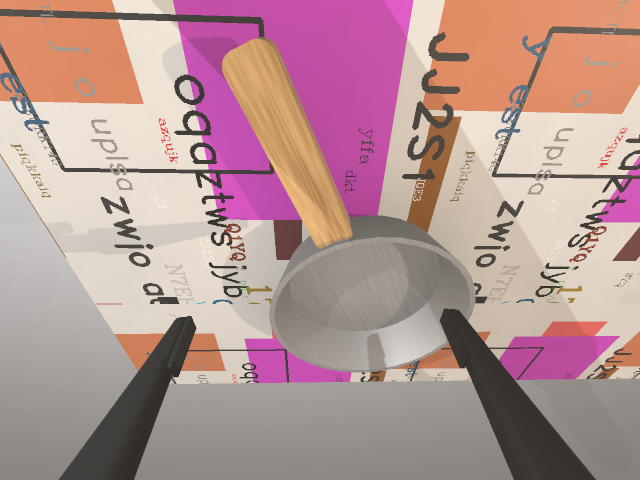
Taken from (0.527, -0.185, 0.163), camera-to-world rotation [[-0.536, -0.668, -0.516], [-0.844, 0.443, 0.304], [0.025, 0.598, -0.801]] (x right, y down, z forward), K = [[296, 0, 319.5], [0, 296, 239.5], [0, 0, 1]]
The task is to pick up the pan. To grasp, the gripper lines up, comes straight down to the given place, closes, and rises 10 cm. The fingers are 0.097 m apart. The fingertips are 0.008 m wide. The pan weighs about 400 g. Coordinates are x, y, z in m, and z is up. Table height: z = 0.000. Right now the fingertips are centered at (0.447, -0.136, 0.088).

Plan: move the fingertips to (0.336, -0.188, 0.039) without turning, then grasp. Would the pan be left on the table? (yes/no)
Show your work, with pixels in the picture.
Open fingertips: (399, 320) and (544, 316)
Their height above the table: 0.039 m
Way in: clear.
Between the pads: nothing. They close 0.004 m short of it.
Answer: yes
